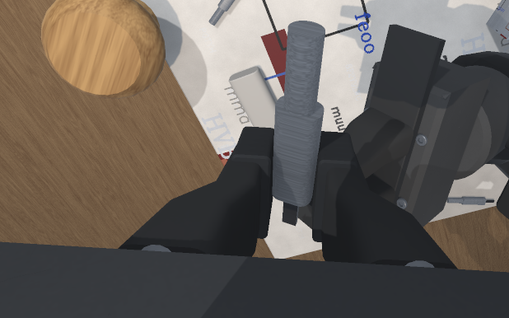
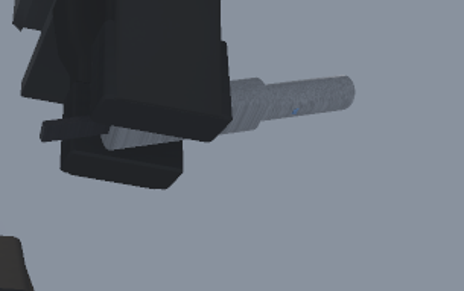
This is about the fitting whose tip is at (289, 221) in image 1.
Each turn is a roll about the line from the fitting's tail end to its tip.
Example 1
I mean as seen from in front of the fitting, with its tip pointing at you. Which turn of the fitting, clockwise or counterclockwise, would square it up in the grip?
clockwise
